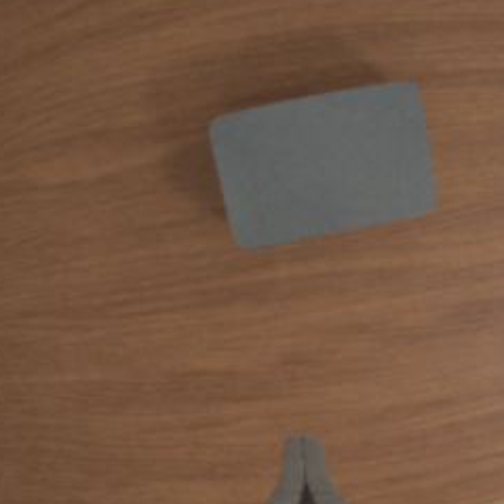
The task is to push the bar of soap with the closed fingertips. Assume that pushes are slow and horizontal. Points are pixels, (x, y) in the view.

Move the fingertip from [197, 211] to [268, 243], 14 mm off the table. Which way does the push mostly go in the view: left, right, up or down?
right

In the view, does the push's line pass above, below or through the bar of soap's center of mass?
Below it

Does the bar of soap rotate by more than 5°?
Yes
